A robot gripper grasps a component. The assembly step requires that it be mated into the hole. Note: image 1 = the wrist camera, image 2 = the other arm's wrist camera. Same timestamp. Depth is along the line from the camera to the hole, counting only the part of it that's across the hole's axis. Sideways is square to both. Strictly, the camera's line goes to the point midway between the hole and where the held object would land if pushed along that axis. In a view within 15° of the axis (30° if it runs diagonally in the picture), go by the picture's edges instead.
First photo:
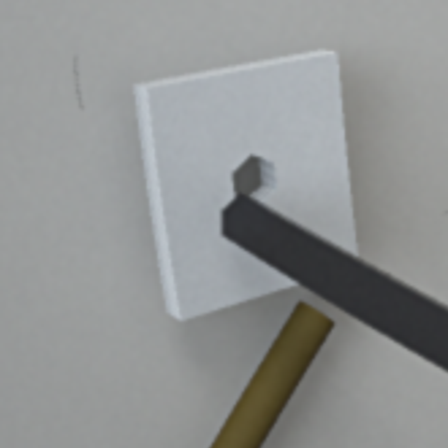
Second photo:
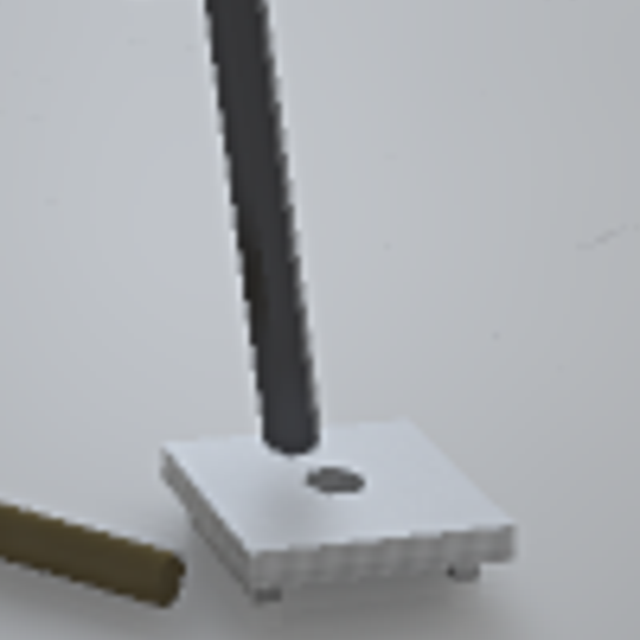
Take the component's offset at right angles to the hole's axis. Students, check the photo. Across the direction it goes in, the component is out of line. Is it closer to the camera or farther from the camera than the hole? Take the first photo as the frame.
Closer
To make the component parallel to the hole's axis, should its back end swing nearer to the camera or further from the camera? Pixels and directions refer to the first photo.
Nearer
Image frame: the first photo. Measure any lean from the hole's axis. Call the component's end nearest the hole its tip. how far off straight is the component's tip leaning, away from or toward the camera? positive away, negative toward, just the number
-11°
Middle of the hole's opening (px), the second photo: [334, 480]
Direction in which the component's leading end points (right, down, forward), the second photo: [0.20, 0.90, 0.38]
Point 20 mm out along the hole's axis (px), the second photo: [339, 313]
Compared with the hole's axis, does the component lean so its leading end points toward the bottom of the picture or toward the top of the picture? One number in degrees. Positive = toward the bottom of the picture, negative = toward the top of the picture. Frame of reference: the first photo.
-6
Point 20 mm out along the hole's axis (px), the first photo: [335, 210]
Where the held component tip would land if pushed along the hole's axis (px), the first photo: [228, 212]
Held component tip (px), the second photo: [293, 443]
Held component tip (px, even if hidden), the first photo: [238, 216]
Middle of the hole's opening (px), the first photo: [254, 181]
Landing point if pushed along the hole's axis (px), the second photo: [293, 466]
